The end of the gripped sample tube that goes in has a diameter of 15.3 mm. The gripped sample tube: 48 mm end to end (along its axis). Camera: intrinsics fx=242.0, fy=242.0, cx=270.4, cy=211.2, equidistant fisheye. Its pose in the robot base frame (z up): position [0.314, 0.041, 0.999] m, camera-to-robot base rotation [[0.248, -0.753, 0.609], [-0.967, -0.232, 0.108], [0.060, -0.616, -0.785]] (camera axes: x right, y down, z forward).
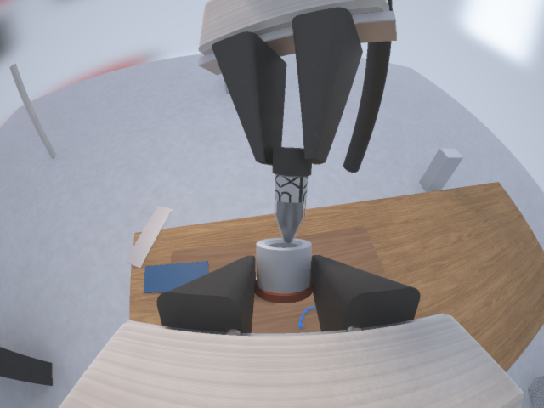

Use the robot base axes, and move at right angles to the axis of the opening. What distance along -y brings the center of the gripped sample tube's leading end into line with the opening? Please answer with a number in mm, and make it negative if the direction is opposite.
-2.1

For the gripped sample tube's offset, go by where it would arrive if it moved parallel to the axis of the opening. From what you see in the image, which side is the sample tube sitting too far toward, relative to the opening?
The right

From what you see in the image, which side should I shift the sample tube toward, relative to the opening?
The left

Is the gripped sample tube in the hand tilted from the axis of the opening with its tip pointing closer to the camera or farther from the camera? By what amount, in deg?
11.3° farther

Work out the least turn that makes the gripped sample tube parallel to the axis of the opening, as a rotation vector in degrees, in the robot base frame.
[-4, 11, 1]

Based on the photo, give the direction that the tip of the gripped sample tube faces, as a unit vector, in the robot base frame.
[-0.55, -0.16, -0.82]

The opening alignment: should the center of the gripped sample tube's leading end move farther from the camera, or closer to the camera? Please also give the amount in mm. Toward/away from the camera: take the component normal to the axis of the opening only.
Can't tell exactly from this view: somewhere between 6.0 mm closer and 5.0 mm farther. A closer look or another angle would help.

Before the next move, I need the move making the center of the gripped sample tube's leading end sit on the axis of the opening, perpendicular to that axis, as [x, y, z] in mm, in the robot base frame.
[0.8, 2.1, -1.4]

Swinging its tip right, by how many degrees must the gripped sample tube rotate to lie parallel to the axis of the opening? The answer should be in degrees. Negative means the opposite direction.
2.7

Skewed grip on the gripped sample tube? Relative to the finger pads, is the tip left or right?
left
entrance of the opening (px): x=283, y=243
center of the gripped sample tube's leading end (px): x=287, y=243
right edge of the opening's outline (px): x=300, y=243
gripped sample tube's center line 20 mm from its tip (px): x=290, y=205
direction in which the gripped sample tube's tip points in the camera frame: [-0.03, 0.96, 0.29]

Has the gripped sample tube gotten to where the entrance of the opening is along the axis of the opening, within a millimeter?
yes
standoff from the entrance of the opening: 0.5 mm
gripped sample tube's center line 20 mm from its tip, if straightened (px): x=288, y=204
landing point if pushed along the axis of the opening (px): x=287, y=244
